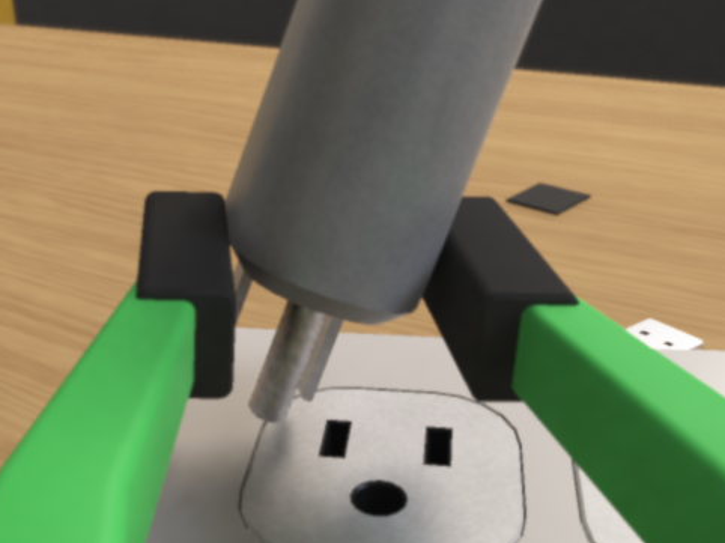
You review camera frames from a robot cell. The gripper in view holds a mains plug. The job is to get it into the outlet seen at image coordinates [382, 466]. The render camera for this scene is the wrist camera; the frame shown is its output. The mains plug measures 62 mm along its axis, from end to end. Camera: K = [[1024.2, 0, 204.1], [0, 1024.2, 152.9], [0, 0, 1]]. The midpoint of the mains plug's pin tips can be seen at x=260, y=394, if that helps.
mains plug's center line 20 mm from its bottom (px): x=316, y=248
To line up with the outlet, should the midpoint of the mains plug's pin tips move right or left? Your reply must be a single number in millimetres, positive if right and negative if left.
14.5
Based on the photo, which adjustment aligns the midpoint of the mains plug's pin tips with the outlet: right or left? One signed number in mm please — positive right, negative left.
14.5
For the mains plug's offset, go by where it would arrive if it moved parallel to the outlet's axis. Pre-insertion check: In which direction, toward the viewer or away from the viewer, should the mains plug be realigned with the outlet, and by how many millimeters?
Toward the viewer, 5.8 mm
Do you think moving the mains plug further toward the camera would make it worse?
No
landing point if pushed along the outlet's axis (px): x=264, y=441
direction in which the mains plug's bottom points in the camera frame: [-0.33, 0.93, 0.17]
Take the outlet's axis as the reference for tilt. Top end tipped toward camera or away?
away
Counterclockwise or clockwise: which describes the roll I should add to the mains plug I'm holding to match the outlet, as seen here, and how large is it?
Clockwise, 16°.
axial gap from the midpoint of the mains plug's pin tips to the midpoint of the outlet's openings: 7.0 mm
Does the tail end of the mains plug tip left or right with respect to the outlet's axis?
right
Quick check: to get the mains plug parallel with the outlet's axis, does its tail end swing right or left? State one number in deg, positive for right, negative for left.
-23
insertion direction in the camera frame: [0.08, 0.94, 0.32]
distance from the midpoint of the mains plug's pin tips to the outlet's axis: 15.6 mm
